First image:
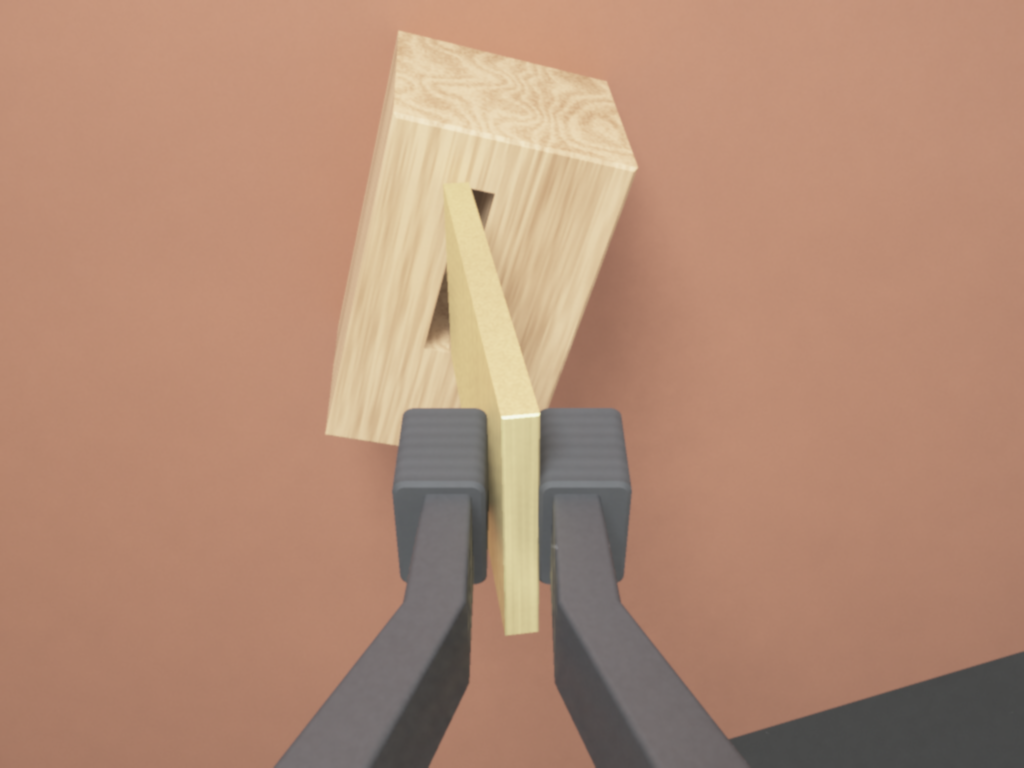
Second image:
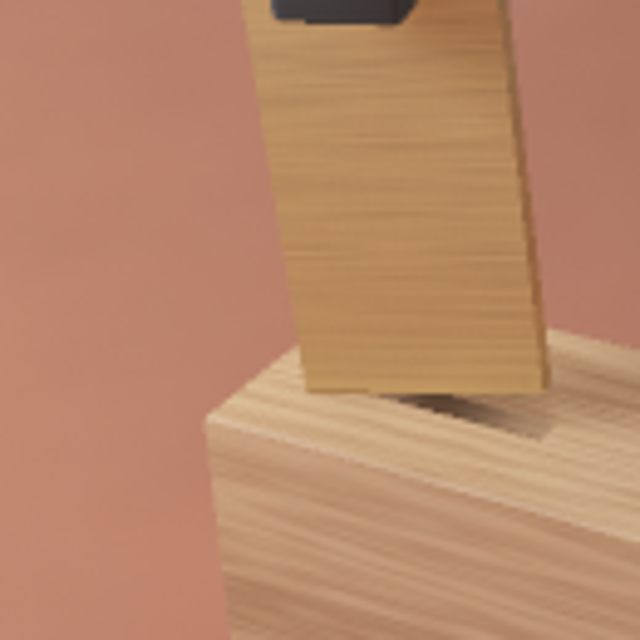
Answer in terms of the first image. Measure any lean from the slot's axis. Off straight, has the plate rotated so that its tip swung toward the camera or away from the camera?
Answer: Away from the camera

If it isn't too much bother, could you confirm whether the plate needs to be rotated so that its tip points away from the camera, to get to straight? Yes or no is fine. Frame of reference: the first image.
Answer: No

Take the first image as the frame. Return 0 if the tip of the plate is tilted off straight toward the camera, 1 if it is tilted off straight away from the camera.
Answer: 1

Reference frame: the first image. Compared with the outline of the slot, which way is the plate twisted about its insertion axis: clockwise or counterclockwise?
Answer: It's twisted counterclockwise.

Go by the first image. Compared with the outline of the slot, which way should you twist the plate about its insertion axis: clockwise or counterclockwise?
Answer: Twist it clockwise.

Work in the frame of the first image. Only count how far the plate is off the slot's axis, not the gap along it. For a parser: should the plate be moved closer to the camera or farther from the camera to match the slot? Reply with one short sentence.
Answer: It should be moved farther from the camera.

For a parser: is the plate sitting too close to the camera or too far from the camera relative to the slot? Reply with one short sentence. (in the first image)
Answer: It is too close to the camera.

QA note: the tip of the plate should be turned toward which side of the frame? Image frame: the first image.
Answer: Right
